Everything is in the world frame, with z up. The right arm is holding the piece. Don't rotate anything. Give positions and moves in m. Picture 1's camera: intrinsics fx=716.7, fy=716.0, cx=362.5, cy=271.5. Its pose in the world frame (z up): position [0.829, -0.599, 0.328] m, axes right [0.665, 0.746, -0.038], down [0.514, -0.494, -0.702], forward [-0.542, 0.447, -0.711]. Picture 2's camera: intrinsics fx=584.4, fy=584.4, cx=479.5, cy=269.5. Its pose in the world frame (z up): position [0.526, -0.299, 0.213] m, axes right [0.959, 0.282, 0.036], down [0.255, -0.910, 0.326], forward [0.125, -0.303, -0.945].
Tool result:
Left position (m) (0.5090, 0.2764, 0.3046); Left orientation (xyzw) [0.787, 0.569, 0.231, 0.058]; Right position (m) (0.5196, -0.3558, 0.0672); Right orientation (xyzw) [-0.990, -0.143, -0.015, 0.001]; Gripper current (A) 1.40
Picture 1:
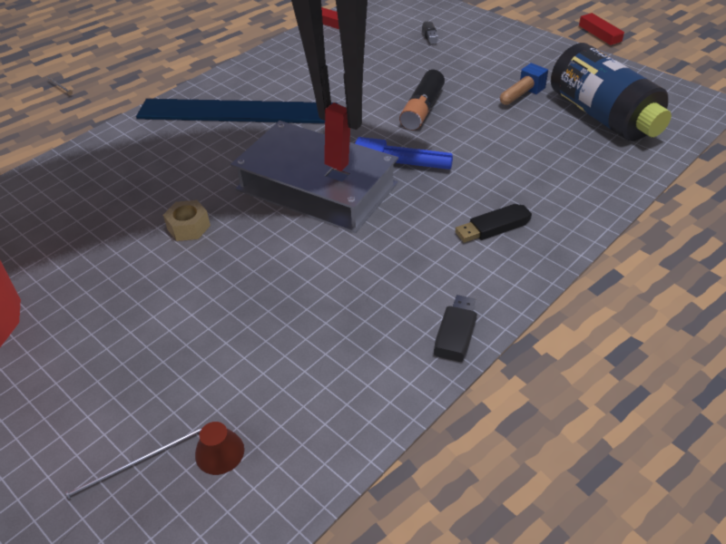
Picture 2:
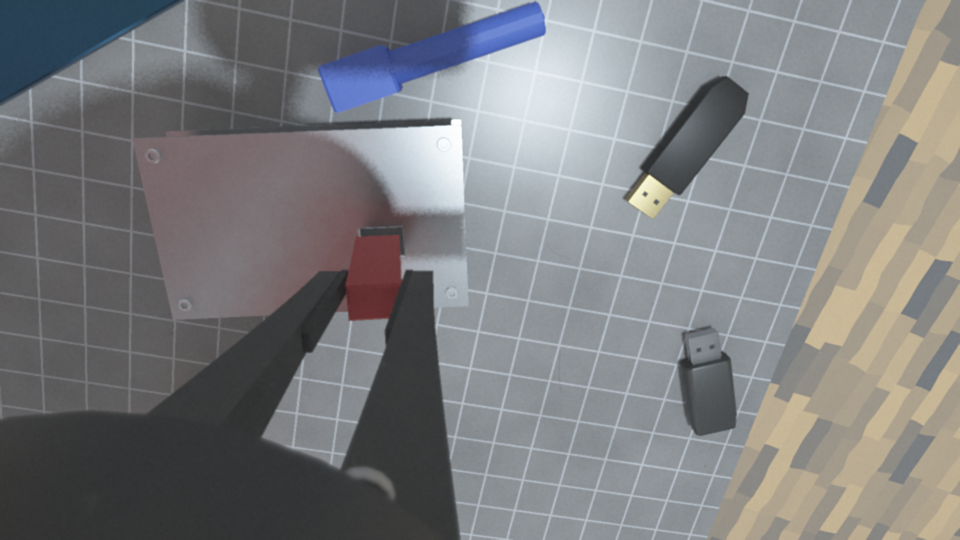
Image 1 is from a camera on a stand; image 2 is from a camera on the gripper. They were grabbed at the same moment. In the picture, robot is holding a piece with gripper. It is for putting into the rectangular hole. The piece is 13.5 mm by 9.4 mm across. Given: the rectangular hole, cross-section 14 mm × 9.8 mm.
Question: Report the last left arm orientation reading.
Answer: [0.787, 0.569, 0.231, 0.058]
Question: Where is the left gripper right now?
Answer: (0.5090, 0.2764, 0.3046)
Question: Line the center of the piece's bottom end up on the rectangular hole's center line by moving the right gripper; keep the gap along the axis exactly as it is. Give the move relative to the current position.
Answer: (0.0001, -0.0001, 0.0000)
